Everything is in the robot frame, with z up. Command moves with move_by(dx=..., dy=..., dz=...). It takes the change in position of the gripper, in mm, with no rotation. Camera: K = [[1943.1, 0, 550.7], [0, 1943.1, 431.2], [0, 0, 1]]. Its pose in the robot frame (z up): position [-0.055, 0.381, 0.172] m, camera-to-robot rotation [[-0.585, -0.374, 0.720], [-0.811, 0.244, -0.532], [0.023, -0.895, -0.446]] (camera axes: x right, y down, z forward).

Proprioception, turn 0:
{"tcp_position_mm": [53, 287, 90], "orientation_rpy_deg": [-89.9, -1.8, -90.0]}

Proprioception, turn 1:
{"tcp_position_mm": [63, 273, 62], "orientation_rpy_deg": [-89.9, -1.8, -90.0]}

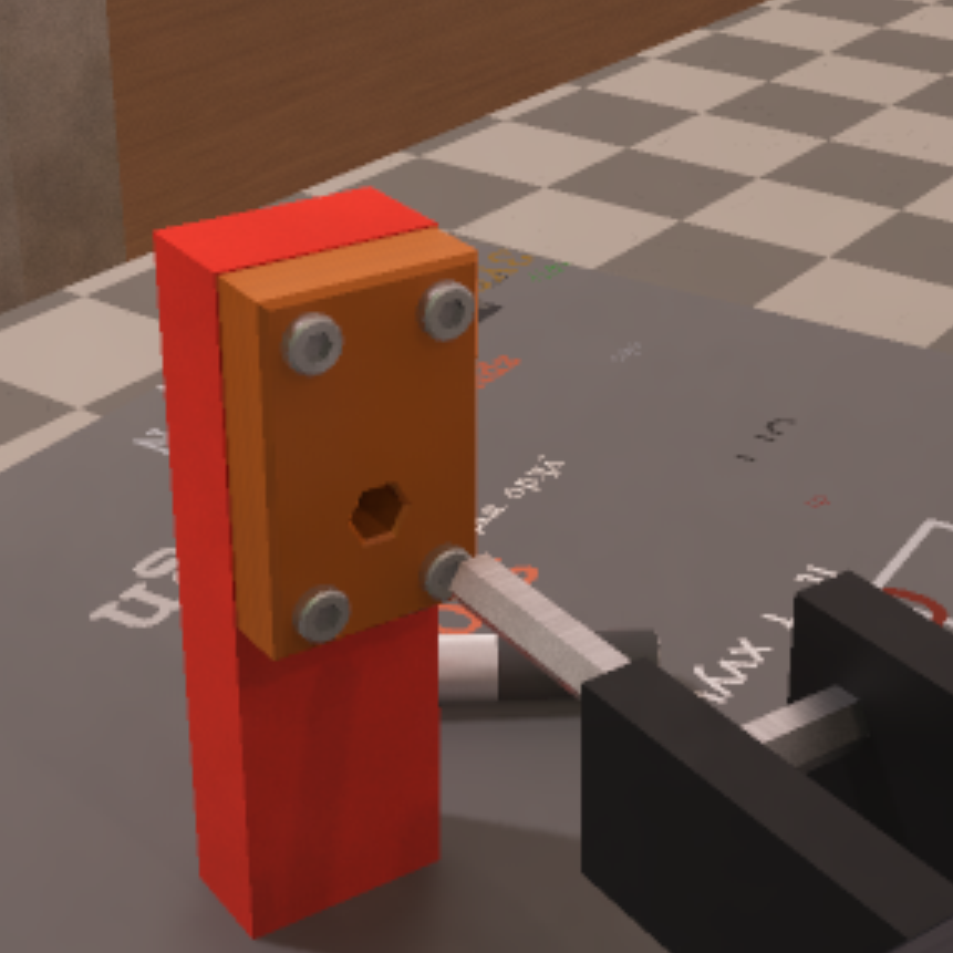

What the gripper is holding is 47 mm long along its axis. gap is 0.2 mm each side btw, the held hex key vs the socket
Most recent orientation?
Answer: [-89.9, -1.8, -90.0]
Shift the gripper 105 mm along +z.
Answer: move_by(dx=0, dy=0, dz=105)
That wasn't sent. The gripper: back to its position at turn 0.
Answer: move_by(dx=-10, dy=14, dz=28)
